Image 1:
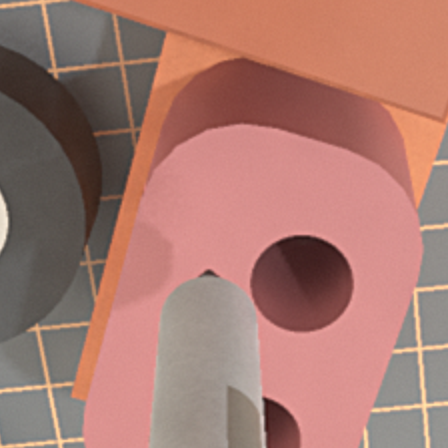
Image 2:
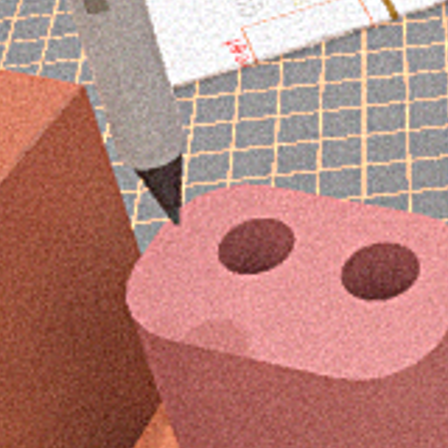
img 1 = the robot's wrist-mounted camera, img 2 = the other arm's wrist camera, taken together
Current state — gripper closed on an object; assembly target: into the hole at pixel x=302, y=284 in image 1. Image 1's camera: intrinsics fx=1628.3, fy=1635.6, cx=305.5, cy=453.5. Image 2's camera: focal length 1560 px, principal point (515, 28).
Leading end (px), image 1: (209, 273)
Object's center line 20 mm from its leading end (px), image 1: (208, 343)
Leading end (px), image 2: (177, 223)
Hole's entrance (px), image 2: (256, 245)
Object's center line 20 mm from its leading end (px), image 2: (143, 115)
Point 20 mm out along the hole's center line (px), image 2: (230, 150)
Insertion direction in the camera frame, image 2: [0.08, 0.78, 0.62]
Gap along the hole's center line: 15.1 mm
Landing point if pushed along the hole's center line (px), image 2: (199, 295)
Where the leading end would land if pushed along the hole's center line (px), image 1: (216, 226)
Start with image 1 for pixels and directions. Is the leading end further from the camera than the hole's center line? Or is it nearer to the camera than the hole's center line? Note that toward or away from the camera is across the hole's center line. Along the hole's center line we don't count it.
Nearer
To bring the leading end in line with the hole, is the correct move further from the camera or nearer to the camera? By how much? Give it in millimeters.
6.2 mm further
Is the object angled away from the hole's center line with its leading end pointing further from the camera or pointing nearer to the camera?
Further
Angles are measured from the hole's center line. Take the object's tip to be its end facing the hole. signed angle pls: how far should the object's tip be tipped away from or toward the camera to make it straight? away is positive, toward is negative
-2°
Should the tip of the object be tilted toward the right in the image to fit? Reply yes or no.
yes
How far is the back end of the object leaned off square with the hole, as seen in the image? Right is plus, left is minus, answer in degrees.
3°
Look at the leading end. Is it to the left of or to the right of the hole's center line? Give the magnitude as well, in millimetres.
10.3 mm left
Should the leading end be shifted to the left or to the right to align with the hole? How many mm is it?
10.3 mm right
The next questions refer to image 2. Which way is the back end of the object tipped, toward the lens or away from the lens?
Away from the lens
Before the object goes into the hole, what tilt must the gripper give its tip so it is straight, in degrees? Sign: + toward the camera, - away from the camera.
-3°
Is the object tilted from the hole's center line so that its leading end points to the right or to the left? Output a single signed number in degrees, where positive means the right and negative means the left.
0
